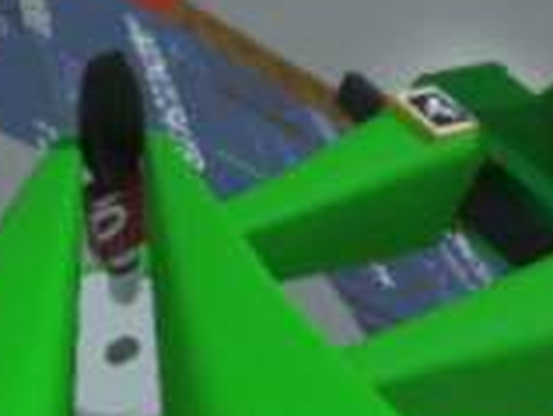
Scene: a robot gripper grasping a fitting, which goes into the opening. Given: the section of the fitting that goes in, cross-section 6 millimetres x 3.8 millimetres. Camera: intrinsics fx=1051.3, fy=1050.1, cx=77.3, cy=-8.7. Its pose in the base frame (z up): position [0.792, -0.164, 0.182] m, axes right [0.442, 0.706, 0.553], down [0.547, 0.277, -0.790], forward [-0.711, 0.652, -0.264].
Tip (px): [127, 301]
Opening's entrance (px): [122, 350]
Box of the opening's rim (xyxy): [103, 335, 140, 365]
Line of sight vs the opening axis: 32°
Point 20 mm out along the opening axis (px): [117, 282]
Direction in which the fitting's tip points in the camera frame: [0.08, 0.81, 0.58]
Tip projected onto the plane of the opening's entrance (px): [128, 334]

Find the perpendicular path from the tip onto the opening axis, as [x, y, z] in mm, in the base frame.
[2.2, -1.9, -1.7]

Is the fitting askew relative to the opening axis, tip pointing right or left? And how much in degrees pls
1° right

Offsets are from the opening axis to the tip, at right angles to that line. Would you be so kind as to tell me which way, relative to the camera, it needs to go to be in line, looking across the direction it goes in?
Toward the camera

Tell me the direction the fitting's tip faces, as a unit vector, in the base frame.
[0.07, 0.66, -0.75]

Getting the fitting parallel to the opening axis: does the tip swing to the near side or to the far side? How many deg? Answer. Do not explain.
4° to the far side

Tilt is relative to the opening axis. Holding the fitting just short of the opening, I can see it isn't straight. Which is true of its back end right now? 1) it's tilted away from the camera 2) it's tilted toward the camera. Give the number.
1

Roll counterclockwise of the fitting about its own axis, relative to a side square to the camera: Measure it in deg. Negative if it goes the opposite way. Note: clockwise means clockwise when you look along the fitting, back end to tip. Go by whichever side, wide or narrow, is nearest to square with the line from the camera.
29

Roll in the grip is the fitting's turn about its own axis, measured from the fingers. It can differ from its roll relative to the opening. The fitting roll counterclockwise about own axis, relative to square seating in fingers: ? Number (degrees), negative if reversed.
31
